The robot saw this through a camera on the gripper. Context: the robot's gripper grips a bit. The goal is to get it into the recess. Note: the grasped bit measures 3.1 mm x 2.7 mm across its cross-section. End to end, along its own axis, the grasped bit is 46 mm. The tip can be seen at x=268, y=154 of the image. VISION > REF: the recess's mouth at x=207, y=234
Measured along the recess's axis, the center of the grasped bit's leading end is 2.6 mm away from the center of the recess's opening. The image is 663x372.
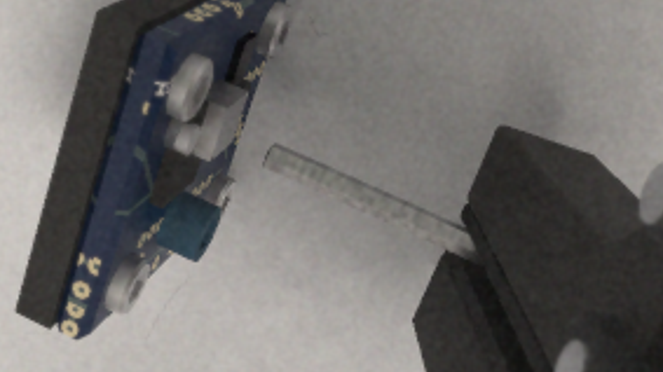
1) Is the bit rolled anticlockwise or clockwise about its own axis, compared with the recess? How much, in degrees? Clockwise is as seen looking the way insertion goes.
Can't tell exactly from this view: somewhere between 28° clockwise and 11° anticlockwise. I'd look again from closer, or from another side.
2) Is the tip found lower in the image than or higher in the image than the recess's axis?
higher
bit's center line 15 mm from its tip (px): x=392, y=210
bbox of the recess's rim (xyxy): [200, 219, 215, 250]
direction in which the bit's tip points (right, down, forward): [-0.87, -0.40, 0.28]
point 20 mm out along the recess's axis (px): x=370, y=310
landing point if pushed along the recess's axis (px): x=247, y=144
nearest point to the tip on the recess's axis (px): x=228, y=244
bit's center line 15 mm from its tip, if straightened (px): x=392, y=210
